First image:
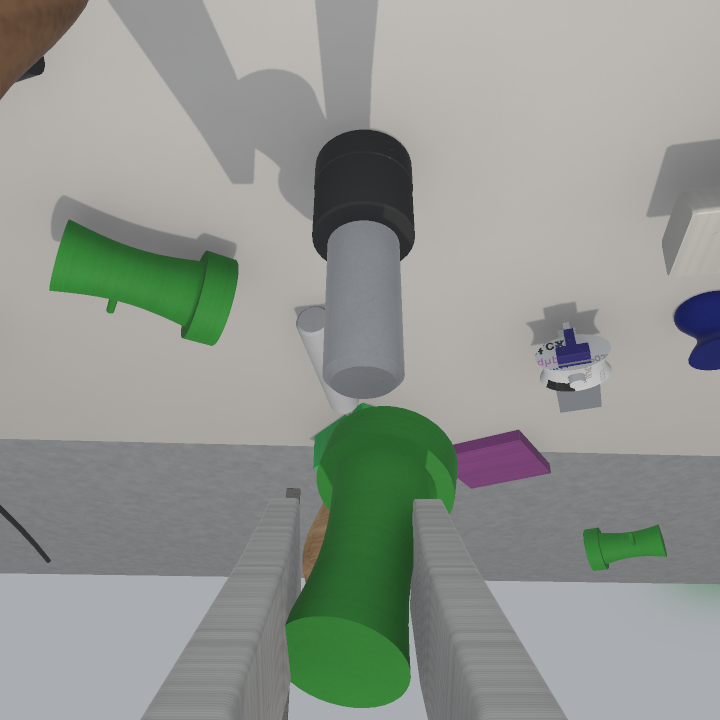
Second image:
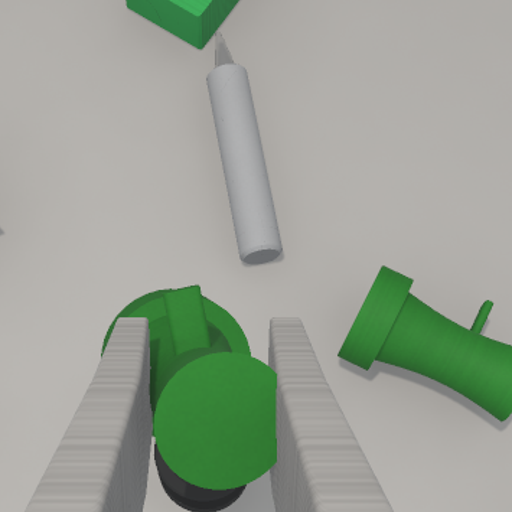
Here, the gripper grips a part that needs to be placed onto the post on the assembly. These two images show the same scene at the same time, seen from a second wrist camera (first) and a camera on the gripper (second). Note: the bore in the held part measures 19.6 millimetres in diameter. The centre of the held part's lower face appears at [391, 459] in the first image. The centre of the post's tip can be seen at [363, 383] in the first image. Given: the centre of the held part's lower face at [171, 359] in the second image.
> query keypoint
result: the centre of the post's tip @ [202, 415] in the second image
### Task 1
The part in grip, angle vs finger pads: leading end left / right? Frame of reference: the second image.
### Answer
left

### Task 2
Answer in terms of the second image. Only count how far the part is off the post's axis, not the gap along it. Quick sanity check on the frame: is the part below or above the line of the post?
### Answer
Above

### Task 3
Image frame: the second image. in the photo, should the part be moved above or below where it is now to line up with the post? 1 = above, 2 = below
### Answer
2

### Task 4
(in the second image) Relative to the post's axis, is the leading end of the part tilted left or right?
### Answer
left

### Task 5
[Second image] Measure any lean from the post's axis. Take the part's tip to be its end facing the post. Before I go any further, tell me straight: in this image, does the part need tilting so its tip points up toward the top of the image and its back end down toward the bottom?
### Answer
No

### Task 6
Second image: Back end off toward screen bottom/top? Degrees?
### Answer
Toward screen bottom, 27°
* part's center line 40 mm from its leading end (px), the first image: [353, 613]
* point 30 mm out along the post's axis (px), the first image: [363, 517]
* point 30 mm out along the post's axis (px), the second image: [201, 379]
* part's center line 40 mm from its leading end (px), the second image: [211, 407]
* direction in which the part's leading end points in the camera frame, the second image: [-0.20, -0.23, 0.95]
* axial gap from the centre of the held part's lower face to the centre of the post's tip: 14.3 mm
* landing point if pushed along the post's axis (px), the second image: [174, 377]
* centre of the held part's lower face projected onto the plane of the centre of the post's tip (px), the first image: [390, 401]
